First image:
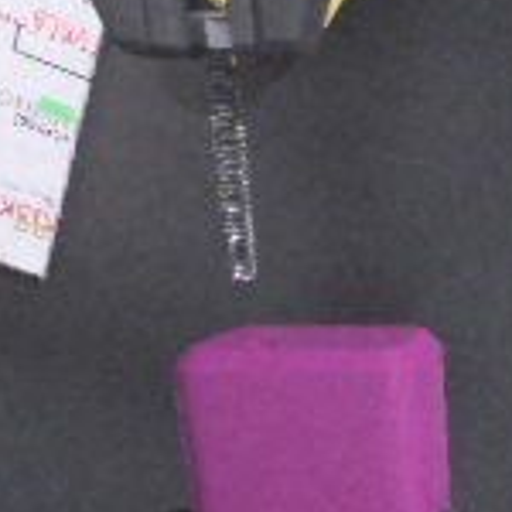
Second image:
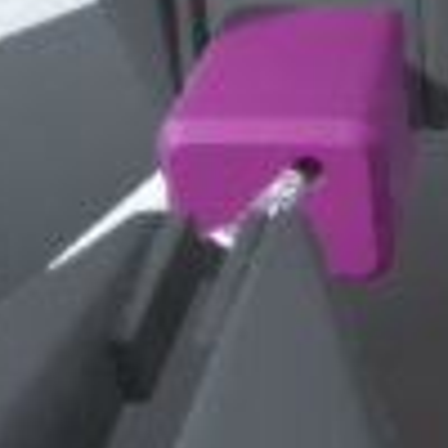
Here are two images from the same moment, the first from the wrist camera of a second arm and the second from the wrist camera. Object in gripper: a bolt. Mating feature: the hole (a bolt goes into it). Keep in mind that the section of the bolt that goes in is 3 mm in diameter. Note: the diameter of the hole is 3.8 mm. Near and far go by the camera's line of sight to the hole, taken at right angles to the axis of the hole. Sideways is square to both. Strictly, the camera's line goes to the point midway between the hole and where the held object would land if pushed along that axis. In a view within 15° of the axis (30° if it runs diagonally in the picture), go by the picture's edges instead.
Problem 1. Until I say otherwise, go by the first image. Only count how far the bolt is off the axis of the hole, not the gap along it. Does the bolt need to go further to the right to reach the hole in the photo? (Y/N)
Y

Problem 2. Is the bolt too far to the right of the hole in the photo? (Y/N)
N

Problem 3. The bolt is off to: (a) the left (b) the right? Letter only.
a

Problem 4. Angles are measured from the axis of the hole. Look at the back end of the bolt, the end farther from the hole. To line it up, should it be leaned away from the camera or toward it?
Away

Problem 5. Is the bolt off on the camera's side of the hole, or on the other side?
the camera's side

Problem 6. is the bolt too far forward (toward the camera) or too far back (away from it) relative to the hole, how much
too far forward, 2.8 mm
